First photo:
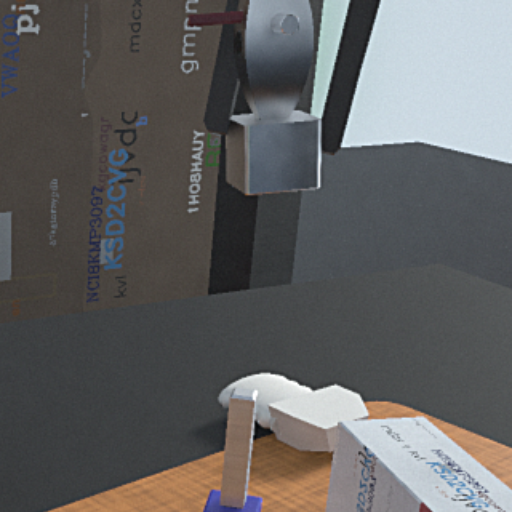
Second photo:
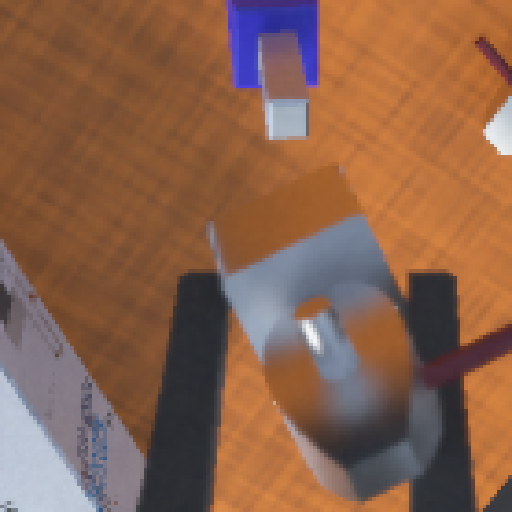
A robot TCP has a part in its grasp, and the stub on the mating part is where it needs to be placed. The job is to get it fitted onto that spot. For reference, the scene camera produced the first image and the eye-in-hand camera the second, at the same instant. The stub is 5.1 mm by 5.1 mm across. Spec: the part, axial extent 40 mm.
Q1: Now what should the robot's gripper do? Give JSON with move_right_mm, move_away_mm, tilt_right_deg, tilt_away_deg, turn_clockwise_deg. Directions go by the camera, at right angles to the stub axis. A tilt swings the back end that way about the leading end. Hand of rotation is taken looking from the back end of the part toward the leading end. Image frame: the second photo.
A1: {"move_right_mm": 1.1, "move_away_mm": 4.4, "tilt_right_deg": -5, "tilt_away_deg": 0, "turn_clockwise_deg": 23}

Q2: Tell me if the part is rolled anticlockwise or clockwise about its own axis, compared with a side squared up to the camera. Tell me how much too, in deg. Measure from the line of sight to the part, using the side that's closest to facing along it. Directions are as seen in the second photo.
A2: anticlockwise, 5.1 degrees

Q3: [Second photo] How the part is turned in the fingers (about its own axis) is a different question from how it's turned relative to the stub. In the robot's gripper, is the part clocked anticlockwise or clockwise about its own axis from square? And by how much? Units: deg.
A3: anticlockwise, 23.0 degrees

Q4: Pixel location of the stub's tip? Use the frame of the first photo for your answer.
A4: (244, 392)

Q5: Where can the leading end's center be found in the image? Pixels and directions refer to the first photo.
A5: (271, 185)

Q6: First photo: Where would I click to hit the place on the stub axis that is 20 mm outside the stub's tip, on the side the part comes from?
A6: (253, 300)

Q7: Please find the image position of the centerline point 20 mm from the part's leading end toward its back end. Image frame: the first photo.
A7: (272, 75)

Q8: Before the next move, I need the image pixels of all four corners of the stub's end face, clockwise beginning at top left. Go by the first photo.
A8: (236, 387), (254, 390), (252, 396), (233, 394)

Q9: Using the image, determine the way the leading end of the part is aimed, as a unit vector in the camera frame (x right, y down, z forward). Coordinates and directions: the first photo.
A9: [0.07, 0.93, 0.36]

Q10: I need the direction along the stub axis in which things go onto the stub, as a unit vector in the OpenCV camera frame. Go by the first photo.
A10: [-0.02, 0.92, 0.38]

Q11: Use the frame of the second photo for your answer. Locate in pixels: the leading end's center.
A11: (300, 250)

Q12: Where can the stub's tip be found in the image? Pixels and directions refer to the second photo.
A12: (289, 121)

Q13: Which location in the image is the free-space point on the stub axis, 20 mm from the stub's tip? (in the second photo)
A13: (300, 188)

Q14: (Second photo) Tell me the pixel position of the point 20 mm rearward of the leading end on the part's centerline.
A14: (337, 348)

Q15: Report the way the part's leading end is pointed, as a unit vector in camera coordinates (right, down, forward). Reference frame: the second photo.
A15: [-0.20, -0.32, 0.93]

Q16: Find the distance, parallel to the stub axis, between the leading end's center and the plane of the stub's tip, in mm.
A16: 44.2 mm

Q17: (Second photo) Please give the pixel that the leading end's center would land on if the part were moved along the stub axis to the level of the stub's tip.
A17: (275, 88)

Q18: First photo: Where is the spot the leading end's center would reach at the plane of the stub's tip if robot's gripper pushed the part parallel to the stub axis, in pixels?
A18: (249, 400)

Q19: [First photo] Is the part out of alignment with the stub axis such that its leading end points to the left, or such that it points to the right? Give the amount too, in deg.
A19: right, 5.4 degrees

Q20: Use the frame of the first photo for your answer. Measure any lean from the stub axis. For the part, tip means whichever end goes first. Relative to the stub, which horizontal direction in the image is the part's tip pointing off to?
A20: Right
